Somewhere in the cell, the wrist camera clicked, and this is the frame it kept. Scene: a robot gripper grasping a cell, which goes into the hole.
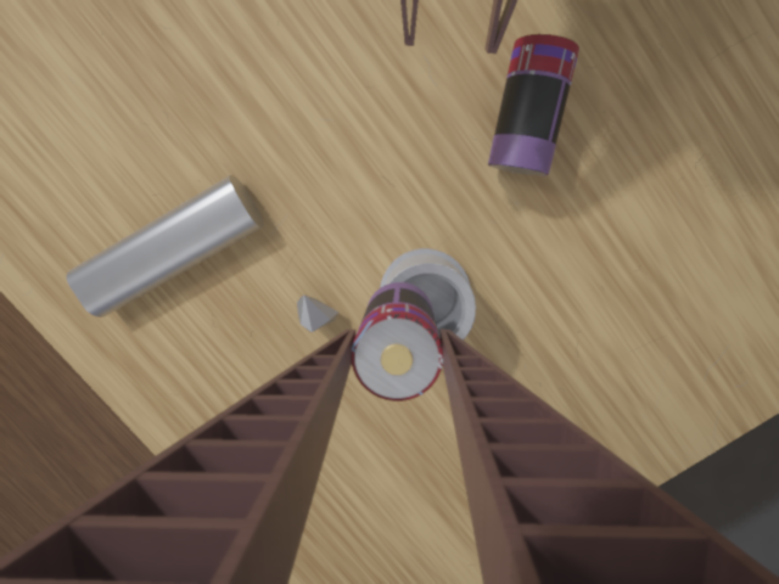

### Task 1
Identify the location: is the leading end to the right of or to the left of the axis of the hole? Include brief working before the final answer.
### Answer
Leading end at (399, 314), hole at (427, 310)
Gap along the axis ≈ 9.3 mm
Pushed straight in, it lands at (400, 309)
Its miss has a component of 27.9 px to the left
Scale that way ≈ 2.45 px/mm
Offset = 27.9 / 2.45 = 11.4 mm
Answer: Left

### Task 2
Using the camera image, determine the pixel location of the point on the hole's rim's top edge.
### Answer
(428, 276)

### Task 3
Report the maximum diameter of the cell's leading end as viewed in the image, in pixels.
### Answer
67 px

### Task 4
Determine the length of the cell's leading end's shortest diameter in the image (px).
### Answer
64 px

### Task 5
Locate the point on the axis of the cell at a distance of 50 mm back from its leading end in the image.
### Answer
(396, 358)

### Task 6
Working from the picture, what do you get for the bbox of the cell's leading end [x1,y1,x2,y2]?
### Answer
[366, 281, 433, 346]

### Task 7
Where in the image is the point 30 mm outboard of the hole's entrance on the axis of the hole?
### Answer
(431, 331)

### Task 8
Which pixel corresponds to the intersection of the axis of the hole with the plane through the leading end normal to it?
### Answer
(428, 316)

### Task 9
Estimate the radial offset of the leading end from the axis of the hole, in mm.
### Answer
11.4 mm
